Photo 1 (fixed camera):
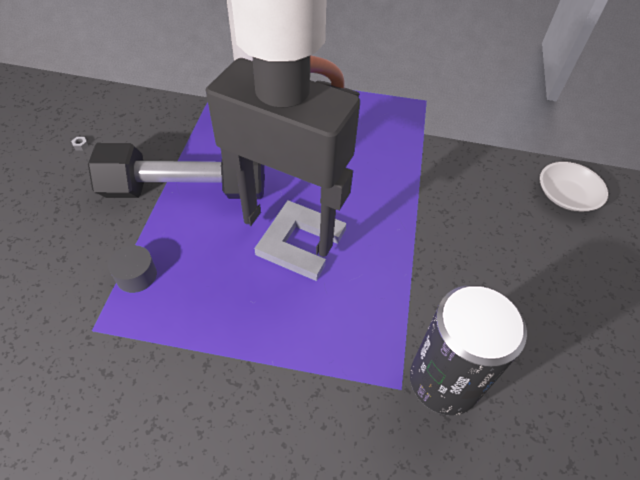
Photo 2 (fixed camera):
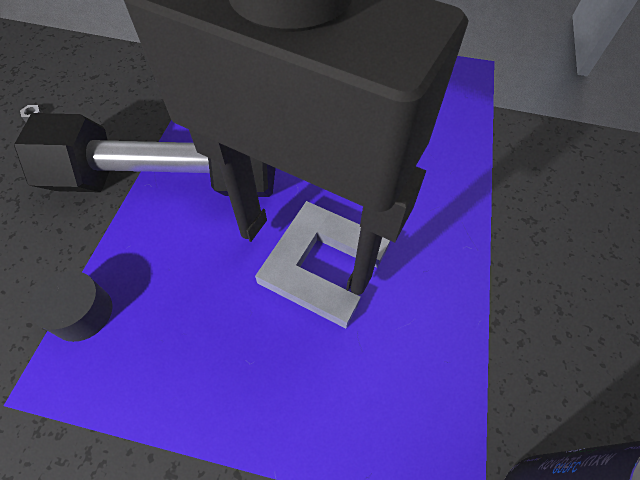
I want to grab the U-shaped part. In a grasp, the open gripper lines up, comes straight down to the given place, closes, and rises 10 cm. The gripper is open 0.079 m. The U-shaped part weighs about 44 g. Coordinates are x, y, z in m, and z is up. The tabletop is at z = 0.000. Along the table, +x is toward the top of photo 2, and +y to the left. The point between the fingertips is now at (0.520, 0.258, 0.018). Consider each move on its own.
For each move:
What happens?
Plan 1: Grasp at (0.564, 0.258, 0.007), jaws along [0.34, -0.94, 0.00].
It slips out as the fingers close.
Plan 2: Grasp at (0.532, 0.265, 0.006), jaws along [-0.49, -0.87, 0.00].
It's held firmly, and lifts cleanly.
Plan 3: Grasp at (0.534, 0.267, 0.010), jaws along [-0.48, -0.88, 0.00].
It's held firmly, and lifts cleanly.
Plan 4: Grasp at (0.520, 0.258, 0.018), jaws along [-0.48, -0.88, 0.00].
The fingers miss it, and close on air.
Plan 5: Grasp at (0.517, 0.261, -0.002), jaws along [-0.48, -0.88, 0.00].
A finger hits the U-shaped part on the way in.
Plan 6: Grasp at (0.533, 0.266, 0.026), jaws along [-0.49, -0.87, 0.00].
The fingers miss it, and close on air.
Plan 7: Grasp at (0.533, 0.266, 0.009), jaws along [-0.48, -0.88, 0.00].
It's held firmly, and lifts cleanly.
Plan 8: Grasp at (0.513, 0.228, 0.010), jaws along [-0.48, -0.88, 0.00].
A finger hits the U-shaped part on the way in.
